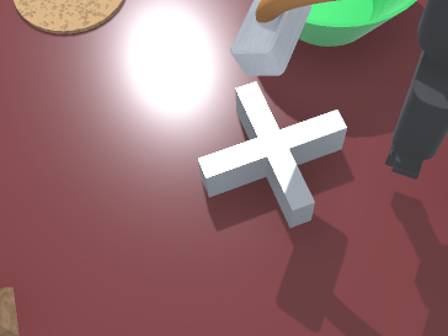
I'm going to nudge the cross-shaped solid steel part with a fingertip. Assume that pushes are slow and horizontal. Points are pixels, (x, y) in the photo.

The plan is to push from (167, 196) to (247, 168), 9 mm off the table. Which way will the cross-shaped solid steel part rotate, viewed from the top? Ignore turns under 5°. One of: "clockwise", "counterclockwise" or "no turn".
no turn
